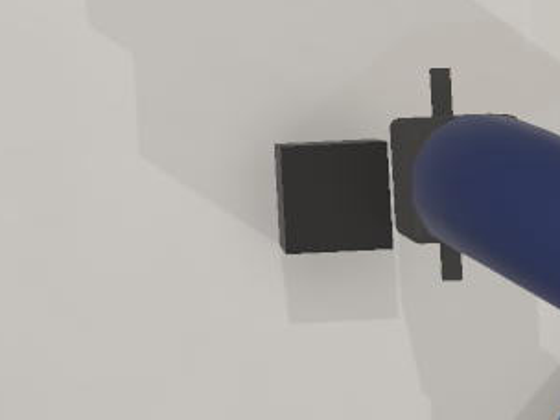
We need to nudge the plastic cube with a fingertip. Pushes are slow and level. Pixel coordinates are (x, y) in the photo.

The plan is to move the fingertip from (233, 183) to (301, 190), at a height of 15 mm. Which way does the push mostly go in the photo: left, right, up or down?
right

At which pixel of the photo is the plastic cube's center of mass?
(332, 194)

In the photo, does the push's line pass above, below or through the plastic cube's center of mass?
Through it

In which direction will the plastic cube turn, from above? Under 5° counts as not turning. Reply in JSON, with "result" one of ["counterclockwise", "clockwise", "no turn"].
{"result": "no turn"}
